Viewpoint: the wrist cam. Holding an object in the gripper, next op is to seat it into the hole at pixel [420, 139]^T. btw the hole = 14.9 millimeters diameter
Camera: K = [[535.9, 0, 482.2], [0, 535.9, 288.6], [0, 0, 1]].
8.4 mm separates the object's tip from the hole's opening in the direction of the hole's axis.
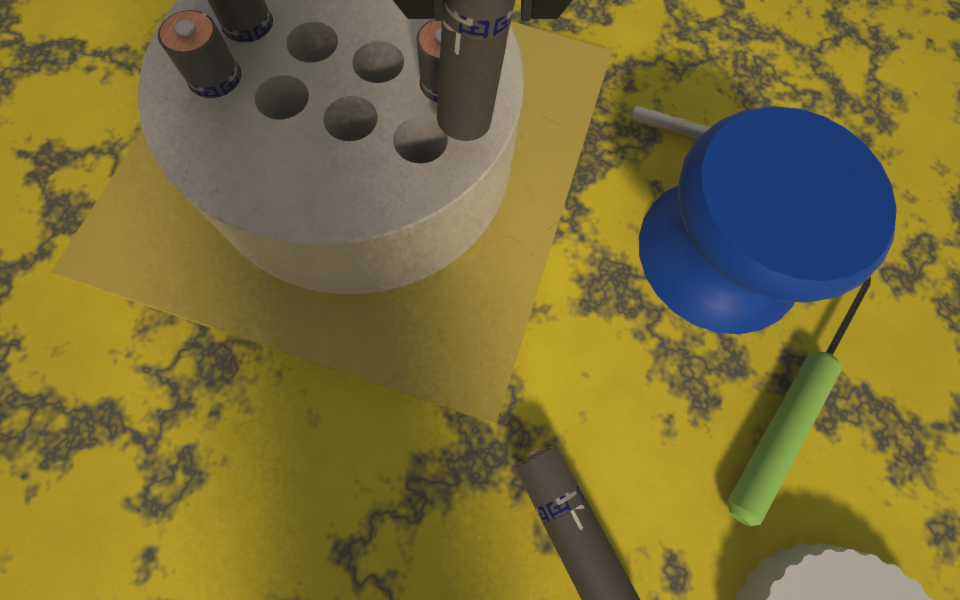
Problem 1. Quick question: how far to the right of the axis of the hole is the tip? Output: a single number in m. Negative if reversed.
0.0119

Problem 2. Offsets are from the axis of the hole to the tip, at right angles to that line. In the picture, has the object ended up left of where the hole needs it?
No

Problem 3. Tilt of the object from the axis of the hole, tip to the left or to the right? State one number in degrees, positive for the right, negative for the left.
-4

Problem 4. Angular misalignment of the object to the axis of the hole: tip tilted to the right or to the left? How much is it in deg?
left, 4°

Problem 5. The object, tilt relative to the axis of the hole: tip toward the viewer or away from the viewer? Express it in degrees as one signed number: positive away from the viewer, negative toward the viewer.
-3

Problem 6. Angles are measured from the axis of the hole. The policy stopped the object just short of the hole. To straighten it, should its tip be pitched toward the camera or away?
Its tip should be pitched away from the camera.
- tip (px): (464, 119)
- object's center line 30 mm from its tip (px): (475, 24)
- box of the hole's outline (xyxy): [393, 117, 447, 163]
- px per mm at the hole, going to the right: 3.7
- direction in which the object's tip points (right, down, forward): [-0.11, 0.37, 0.92]
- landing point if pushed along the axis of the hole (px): (463, 138)
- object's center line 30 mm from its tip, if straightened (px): (465, 29)
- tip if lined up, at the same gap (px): (418, 120)
